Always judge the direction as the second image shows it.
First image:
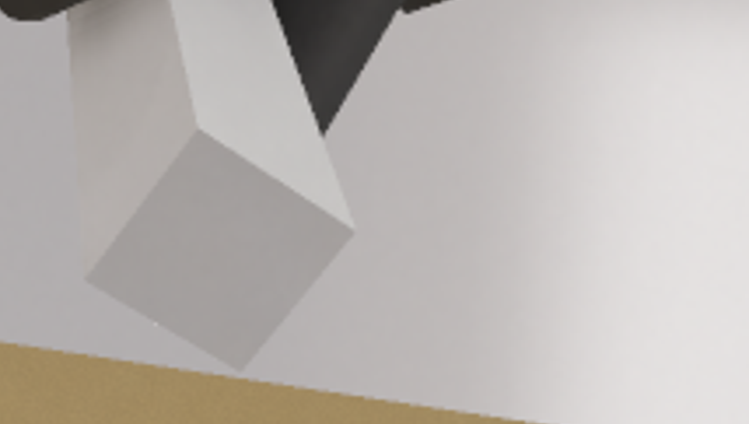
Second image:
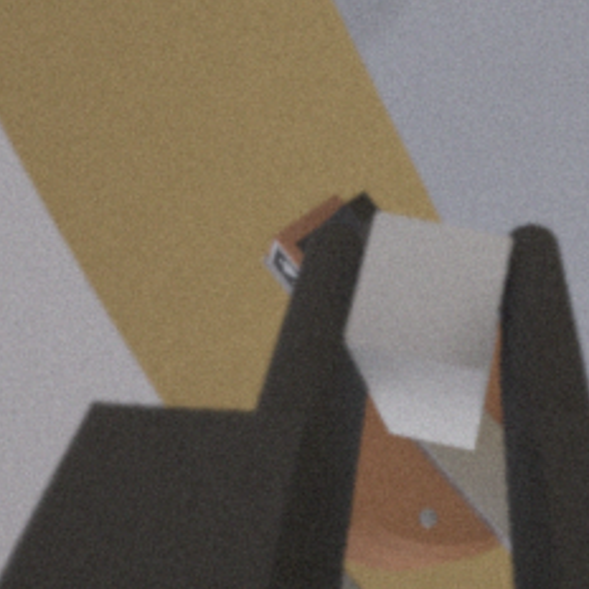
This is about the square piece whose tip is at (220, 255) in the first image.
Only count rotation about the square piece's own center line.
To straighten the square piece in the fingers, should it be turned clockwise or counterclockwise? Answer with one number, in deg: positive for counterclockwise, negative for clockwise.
+11.5
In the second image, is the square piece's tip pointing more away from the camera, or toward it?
away
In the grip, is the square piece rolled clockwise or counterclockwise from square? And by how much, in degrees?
clockwise, 11.5°
